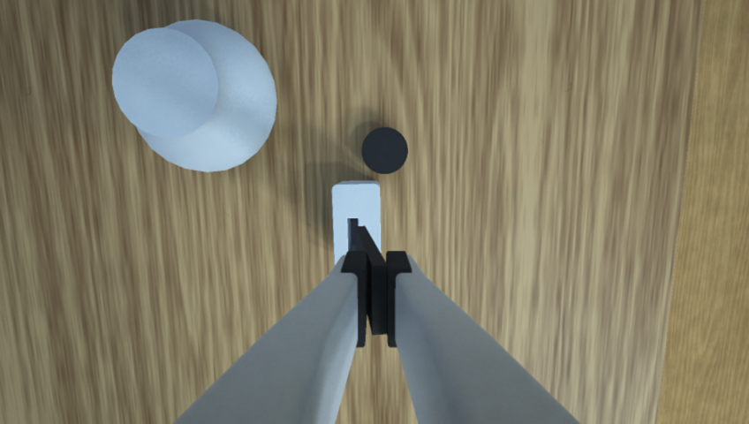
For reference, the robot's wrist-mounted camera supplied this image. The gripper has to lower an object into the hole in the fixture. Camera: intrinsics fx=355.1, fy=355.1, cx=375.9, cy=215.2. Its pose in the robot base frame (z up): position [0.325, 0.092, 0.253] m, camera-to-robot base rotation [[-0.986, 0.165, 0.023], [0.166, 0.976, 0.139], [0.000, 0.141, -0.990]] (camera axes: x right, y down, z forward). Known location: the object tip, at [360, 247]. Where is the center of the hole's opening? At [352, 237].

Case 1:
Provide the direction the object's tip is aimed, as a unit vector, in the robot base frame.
[0.12, -0.01, -0.99]

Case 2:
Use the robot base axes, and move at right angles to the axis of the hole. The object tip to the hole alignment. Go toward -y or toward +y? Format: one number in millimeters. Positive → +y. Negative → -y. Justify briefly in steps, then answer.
Move to the right ≈ -6.3 mm, along [-0.99, 0.17, 0.00]
Move toward the bottom of the picture ≈ 3.0 mm, along [0.17, 0.99, 0.00]
y: -6.3 × 0.17 + 3.0 × 0.99 = 1.9 mm
=> 1.9

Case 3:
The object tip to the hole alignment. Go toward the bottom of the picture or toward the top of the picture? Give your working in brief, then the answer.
Tip at [360, 247], hole at [352, 237]
Gap along the axis ≈ 39.3 mm
Pushed straight in, it lands at [363, 232]
Its miss has a component of 4.9 px toward the top of the picture
Scale that way ≈ 1.63 px/mm
Offset = 4.9 / 1.63 = 3.0 mm
=> down

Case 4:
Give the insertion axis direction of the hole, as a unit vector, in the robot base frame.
[0.00, 0.00, -1.00]
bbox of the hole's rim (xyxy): [347, 218, 358, 255]
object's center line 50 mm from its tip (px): [371, 277]
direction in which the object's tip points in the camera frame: [-0.12, -0.13, 0.98]
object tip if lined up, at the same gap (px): [347, 253]
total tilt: 7°
